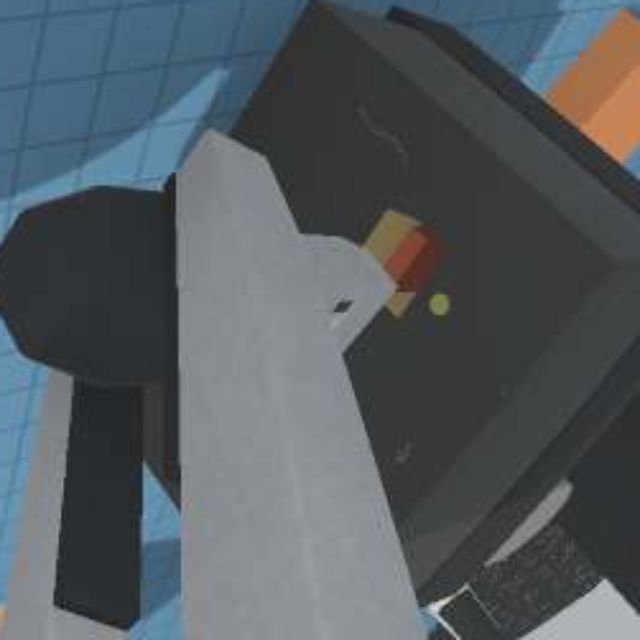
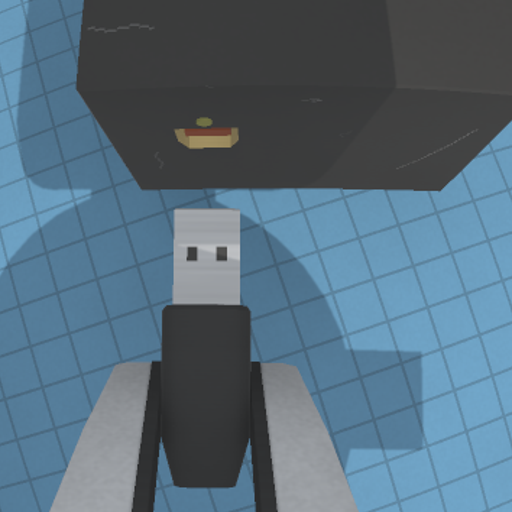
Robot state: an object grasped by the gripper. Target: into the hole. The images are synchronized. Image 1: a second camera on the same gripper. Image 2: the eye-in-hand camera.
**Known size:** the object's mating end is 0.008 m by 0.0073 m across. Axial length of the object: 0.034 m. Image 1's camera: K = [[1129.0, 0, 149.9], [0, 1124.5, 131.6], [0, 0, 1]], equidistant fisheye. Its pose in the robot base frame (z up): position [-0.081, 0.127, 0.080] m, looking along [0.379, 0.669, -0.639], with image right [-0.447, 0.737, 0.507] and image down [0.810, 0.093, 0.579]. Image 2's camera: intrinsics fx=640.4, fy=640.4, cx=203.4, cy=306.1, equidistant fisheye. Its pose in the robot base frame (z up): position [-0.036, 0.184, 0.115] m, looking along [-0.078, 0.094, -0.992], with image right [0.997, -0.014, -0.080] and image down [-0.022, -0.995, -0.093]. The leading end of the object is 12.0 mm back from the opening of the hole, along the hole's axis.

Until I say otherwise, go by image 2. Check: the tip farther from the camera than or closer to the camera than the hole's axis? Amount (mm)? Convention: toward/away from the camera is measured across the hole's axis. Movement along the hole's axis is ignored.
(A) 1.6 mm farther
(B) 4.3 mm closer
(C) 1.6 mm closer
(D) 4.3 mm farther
B
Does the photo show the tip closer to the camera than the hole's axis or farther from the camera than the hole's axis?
Closer
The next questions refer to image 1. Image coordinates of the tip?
[347, 290]
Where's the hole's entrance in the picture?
[396, 258]
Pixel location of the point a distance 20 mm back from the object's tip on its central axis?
[180, 287]
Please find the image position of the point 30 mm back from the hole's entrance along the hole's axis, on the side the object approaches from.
[171, 247]
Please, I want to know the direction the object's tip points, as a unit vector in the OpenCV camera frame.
[0.73, 0.11, 0.68]
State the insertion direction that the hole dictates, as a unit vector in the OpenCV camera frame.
[0.73, 0.11, 0.68]
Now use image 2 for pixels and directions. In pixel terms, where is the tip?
[207, 214]
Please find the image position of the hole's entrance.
[207, 138]
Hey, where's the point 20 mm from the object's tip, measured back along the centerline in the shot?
[205, 373]
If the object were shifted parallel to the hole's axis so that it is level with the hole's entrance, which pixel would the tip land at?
[207, 127]
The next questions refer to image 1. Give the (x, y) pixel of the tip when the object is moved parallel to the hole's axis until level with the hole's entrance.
[423, 290]
